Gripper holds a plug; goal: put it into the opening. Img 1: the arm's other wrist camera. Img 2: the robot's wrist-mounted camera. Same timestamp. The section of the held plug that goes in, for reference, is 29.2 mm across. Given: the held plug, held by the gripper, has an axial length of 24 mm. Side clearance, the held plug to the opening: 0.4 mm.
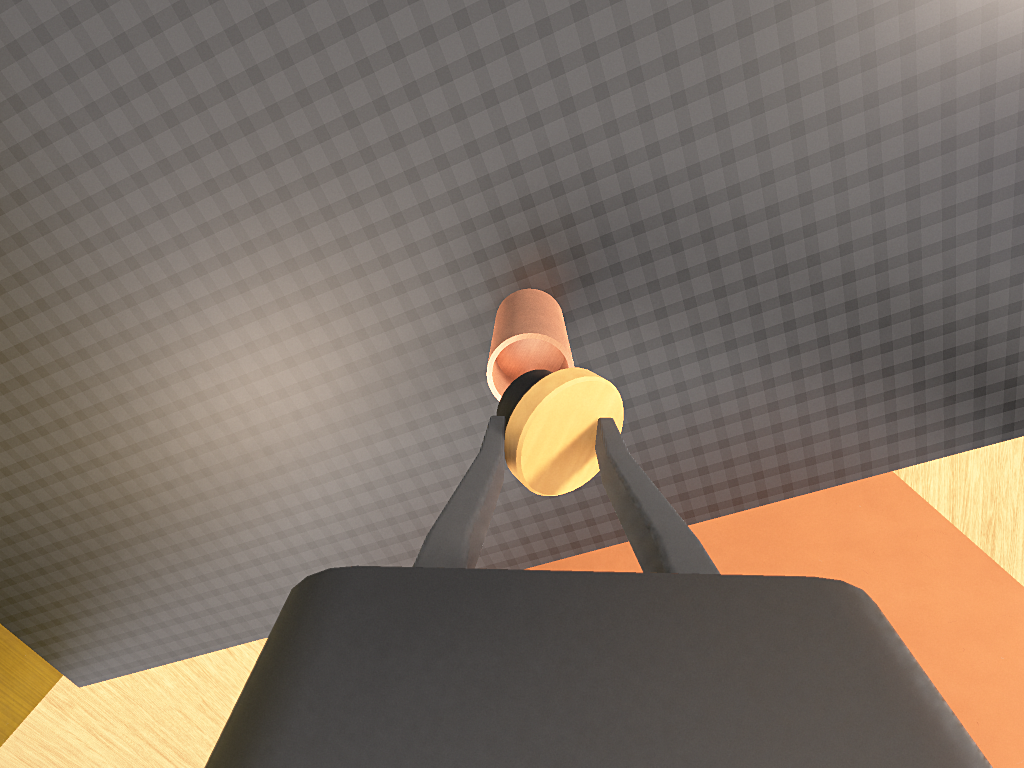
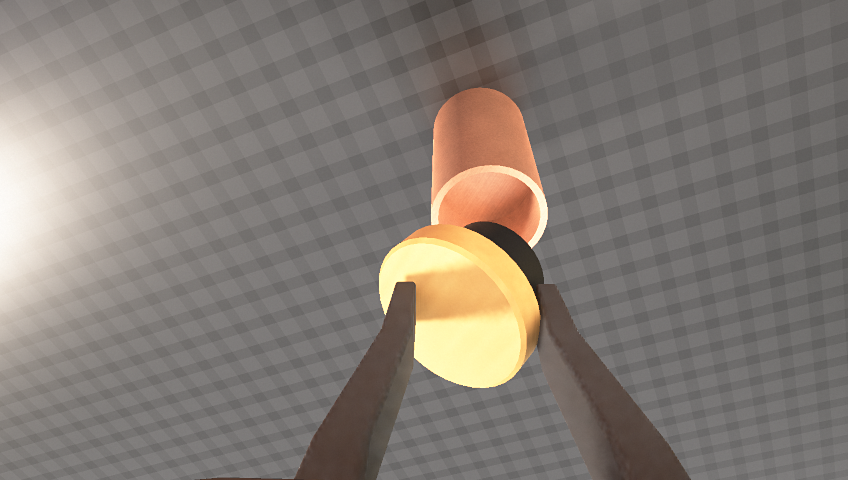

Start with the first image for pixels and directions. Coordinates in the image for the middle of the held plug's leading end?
(531, 406)

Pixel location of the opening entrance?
(530, 374)

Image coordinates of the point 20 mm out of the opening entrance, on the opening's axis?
(531, 398)

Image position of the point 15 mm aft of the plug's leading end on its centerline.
(557, 426)

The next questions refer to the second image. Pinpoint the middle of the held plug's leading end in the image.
(495, 269)

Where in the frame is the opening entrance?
(489, 217)

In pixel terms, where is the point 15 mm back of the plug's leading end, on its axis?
(465, 298)

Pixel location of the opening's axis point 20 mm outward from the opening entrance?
(493, 256)

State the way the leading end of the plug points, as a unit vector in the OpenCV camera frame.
[0.56, -0.44, 0.70]

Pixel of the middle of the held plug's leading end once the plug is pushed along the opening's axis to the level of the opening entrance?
(489, 217)

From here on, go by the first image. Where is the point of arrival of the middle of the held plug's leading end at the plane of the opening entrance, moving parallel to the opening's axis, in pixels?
(530, 374)

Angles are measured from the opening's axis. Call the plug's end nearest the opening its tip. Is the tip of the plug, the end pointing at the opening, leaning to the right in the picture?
No

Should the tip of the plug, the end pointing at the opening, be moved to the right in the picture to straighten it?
Yes

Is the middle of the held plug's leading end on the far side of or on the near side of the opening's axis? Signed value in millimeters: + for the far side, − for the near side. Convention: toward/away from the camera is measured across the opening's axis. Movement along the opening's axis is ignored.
0
